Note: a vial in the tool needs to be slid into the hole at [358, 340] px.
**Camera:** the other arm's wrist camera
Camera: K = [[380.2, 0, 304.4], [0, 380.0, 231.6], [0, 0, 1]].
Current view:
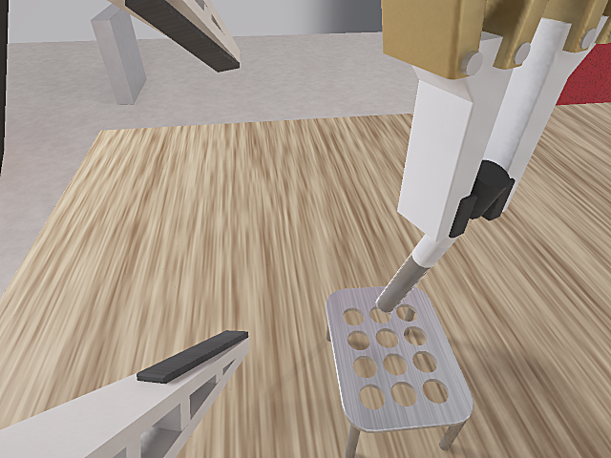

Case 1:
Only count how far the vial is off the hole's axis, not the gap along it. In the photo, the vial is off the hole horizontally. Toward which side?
The right side
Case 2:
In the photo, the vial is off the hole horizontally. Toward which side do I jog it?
The left side
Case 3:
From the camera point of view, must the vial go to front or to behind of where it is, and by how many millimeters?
To front, 8 mm
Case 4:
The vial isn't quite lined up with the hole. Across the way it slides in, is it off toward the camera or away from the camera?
away
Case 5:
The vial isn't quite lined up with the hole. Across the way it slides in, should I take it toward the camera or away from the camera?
toward
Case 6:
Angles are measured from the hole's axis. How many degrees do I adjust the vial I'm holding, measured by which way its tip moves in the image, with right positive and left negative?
13°
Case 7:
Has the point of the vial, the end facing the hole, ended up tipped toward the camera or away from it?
Away from it
